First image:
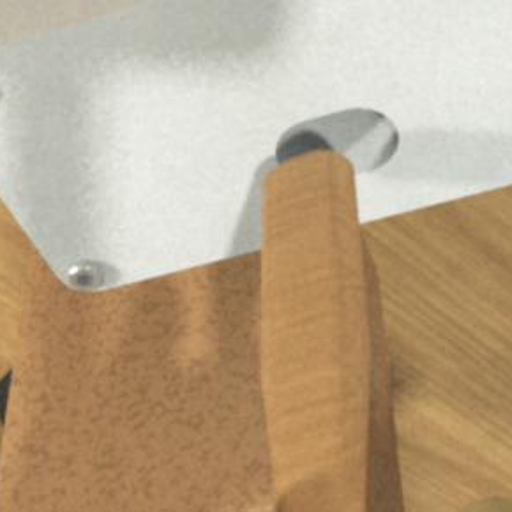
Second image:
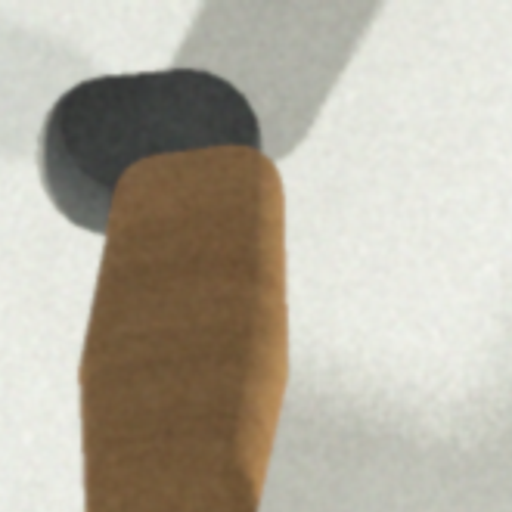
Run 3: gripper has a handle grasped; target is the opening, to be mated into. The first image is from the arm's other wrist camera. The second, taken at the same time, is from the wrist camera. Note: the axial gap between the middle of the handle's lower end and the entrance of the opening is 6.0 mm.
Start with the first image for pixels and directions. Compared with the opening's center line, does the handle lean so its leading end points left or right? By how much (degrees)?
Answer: Right, 1 deg

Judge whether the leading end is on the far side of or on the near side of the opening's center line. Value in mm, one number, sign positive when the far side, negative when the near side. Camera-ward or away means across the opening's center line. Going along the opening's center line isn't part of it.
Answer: -1

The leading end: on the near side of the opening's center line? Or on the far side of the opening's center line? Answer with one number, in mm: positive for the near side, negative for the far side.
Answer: 1

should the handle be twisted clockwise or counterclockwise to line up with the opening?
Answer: clockwise

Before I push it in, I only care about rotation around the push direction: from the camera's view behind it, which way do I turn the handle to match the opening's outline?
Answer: Clockwise

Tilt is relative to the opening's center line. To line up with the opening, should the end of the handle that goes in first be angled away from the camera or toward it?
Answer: toward
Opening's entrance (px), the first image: [337, 146]
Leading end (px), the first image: [307, 166]
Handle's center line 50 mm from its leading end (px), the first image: [315, 374]
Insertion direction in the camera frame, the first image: [-0.06, -0.75, 0.66]
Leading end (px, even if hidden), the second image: [199, 186]
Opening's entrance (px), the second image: [149, 153]
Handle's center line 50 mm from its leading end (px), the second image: [182, 384]
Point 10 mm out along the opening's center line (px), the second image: [145, 165]
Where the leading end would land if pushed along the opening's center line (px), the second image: [200, 178]
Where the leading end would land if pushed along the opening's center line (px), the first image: [306, 142]

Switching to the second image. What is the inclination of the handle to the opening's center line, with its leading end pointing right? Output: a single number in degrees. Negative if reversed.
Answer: 1
